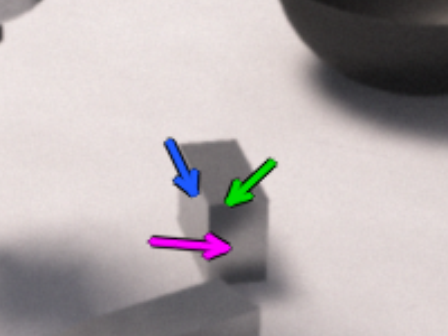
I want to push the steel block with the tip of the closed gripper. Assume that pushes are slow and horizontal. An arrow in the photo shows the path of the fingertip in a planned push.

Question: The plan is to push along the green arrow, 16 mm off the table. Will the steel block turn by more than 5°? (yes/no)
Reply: yes
